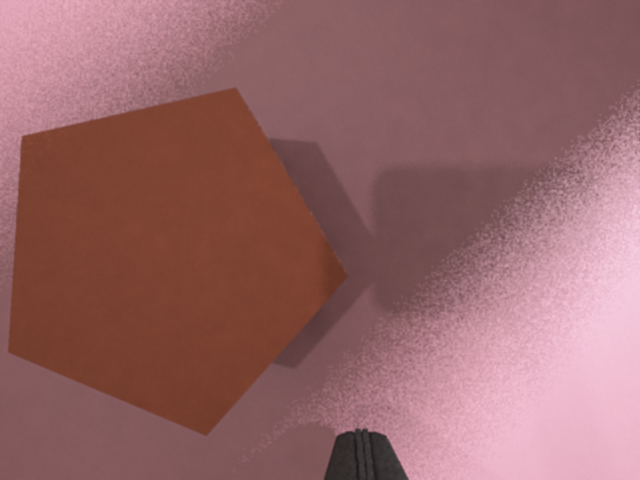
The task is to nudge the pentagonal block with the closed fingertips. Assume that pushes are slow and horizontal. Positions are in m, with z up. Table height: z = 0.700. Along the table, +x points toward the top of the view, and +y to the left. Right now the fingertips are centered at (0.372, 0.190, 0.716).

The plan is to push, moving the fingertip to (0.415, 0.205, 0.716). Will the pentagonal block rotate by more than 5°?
Yes
